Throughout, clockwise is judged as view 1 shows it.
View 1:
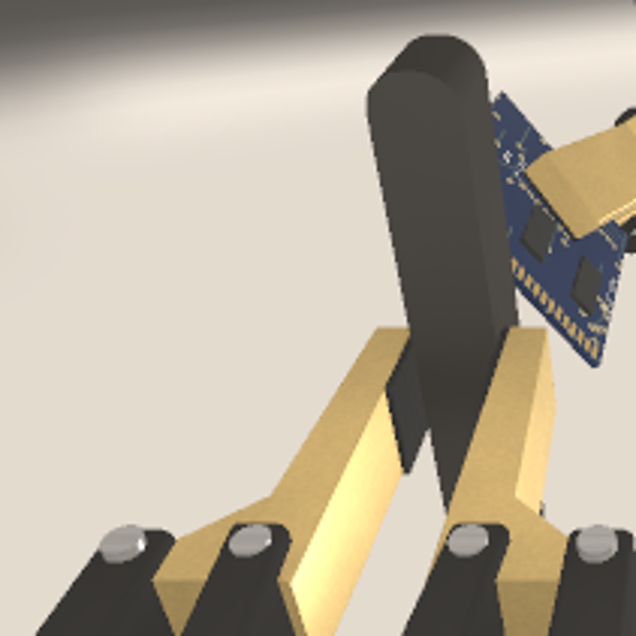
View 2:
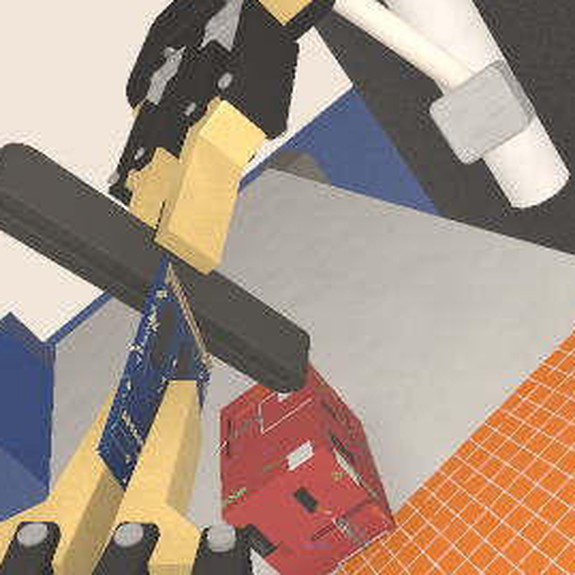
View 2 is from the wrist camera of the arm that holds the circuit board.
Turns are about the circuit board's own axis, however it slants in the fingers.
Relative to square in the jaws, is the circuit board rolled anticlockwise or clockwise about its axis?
clockwise
